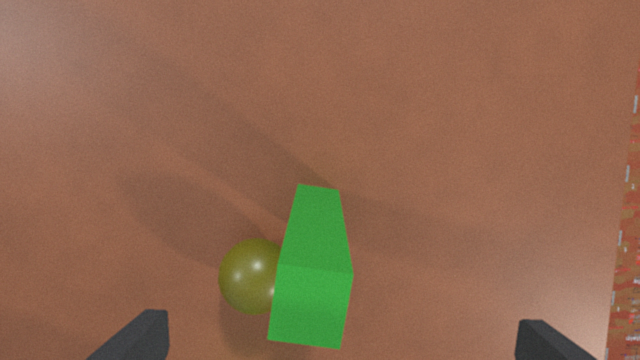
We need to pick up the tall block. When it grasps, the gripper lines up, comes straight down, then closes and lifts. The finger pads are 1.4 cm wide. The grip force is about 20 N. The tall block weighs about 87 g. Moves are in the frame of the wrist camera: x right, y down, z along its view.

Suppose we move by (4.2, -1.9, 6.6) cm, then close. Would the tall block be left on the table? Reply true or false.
true

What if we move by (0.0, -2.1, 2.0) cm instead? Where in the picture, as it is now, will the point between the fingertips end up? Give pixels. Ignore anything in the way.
(339, 252)

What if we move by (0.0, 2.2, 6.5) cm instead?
(335, 326)
